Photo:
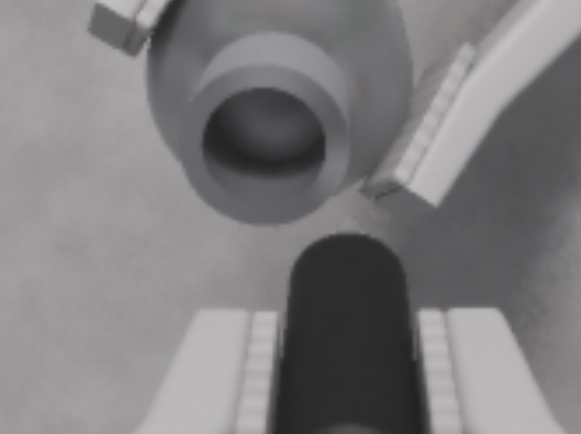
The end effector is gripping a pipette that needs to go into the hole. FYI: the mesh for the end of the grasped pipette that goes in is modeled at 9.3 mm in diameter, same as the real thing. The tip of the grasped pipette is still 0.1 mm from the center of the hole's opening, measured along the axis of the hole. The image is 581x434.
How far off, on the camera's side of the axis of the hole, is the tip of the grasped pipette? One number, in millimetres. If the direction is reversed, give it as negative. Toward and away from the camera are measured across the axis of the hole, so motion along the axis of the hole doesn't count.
-8.8

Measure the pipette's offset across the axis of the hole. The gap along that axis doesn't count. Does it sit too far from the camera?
Yes.

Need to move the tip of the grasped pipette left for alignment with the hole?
Yes

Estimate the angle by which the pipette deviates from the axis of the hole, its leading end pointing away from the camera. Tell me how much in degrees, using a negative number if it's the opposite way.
0.0

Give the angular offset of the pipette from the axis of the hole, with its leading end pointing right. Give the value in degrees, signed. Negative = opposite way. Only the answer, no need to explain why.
0.0

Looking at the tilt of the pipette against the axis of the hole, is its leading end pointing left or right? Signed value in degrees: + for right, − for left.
0.0

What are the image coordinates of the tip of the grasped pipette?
[347, 224]

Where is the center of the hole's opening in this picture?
[263, 147]

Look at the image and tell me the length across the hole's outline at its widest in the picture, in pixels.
124

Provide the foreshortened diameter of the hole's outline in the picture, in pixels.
116

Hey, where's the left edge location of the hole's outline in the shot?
[202, 142]

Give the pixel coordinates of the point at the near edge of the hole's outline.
[268, 87]

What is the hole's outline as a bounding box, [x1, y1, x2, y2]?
[202, 87, 325, 204]

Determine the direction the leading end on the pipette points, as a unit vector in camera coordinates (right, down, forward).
[0.02, -0.51, 0.86]

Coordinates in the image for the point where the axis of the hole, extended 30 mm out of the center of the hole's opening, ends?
[242, 249]

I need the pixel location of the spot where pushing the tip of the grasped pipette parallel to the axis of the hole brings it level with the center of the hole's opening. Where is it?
[347, 224]

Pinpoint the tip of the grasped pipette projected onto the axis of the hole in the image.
[263, 147]
